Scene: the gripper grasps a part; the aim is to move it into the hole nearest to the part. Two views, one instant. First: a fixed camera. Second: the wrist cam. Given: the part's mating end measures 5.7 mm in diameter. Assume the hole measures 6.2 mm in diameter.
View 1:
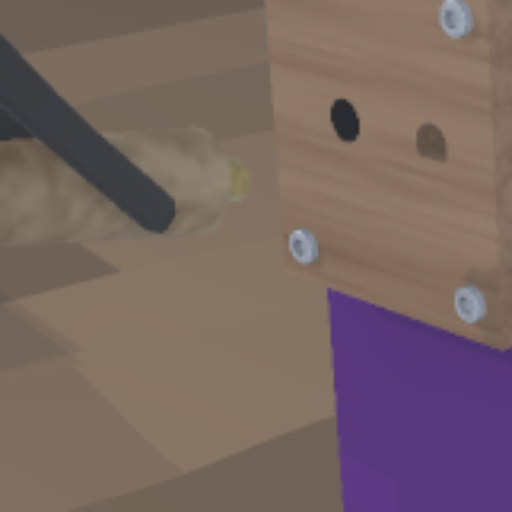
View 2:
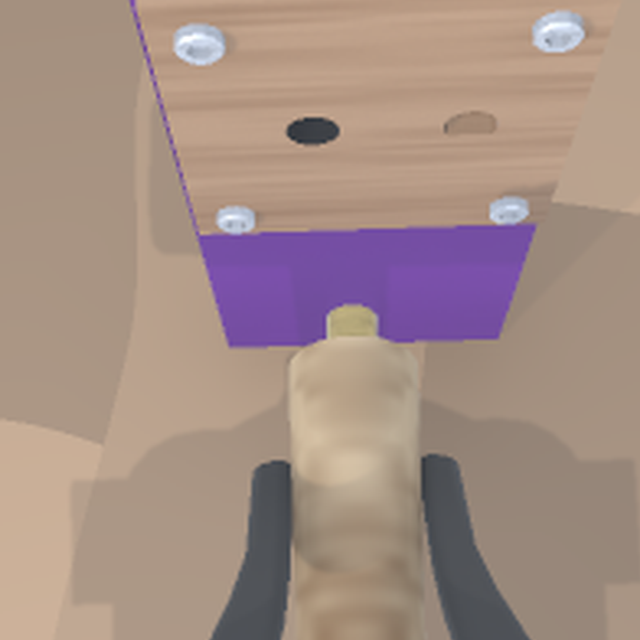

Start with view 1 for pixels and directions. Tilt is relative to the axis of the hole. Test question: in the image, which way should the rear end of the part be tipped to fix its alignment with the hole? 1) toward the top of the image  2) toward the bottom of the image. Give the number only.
2

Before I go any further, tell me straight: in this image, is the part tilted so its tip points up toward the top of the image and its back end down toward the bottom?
No

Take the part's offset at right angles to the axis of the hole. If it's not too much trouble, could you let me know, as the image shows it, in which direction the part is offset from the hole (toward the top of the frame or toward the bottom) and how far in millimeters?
Toward the bottom of the frame, 3.4 mm

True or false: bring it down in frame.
False

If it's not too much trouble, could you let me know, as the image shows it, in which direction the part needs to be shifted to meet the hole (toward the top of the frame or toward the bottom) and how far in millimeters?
Toward the top of the frame, 3.4 mm

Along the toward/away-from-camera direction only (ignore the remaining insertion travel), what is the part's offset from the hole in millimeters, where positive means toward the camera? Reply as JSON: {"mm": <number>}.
{"mm": 2.7}

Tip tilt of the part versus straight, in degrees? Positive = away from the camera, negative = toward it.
+4°

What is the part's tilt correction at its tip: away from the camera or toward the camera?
The tip needs 4° toward the camera.
